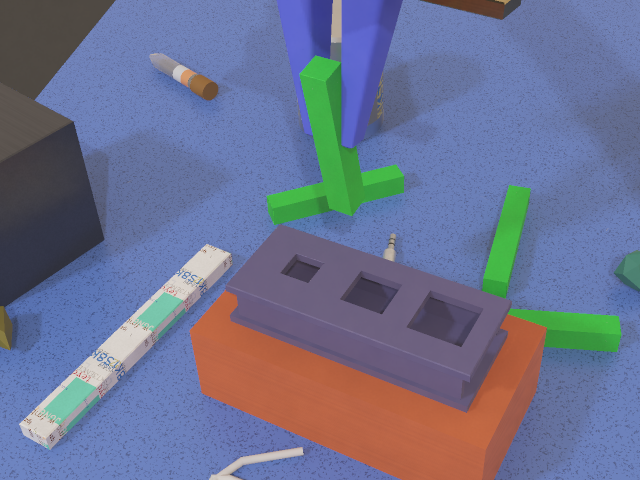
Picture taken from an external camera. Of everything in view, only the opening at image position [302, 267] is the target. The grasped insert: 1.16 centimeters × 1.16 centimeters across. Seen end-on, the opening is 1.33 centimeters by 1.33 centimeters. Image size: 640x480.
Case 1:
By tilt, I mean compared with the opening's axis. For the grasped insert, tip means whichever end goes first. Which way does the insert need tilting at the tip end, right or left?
Left
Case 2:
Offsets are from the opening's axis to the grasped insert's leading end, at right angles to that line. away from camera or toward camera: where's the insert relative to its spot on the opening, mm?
away from camera, 34.0 mm
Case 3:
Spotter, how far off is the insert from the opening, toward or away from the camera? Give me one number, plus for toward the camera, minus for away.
-34.0 mm
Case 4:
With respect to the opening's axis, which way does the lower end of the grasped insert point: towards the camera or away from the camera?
away
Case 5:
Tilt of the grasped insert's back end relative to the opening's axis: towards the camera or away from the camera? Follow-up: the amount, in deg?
towards, 8°
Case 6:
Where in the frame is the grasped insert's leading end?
(347, 203)
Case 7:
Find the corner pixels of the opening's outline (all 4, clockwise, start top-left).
(296, 253), (324, 262), (308, 282), (280, 272)
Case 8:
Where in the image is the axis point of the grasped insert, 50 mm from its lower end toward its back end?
(330, 118)
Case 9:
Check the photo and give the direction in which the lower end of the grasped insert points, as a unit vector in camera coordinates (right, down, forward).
[0.16, 0.64, 0.75]
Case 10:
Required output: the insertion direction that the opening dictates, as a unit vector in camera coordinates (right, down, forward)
[0.04, 0.75, 0.66]
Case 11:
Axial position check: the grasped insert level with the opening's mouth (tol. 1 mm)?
no
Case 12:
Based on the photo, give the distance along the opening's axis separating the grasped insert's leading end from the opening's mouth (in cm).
0.54 cm
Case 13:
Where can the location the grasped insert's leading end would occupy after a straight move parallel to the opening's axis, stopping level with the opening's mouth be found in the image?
(347, 212)
